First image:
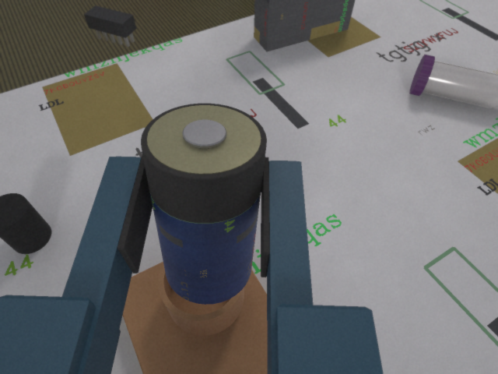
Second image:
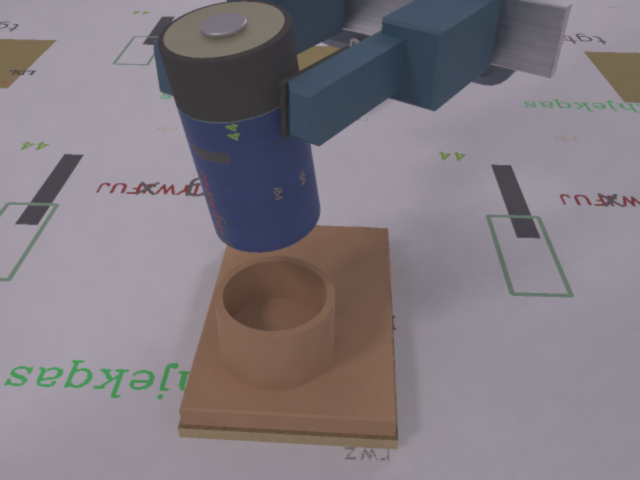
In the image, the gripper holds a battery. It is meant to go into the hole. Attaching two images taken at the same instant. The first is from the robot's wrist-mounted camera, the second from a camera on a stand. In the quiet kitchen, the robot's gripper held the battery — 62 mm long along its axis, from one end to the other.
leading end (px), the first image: (208, 264)
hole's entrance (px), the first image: (201, 276)
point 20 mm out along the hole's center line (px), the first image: (196, 257)
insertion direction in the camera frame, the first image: [0.00, 0.59, 0.81]
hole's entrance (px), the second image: (275, 293)
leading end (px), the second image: (267, 215)
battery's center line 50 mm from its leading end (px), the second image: (233, 68)
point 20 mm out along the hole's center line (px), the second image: (272, 244)
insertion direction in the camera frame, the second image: [-0.01, 0.80, 0.60]
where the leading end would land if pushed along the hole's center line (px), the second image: (270, 278)
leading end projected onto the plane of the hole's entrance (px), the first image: (213, 288)
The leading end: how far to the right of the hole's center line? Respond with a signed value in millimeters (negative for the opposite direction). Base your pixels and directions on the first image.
4.1
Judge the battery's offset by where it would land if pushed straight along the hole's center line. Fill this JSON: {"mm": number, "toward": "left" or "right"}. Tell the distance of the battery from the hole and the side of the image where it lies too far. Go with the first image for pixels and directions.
{"mm": 4.1, "toward": "right"}
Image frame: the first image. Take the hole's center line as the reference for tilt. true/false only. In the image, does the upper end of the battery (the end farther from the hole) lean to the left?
false
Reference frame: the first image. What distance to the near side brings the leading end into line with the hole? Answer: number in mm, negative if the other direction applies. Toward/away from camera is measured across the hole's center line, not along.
-6.7
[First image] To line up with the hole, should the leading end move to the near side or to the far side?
far side
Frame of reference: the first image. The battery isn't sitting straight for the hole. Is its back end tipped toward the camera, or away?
Away
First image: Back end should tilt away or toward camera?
toward
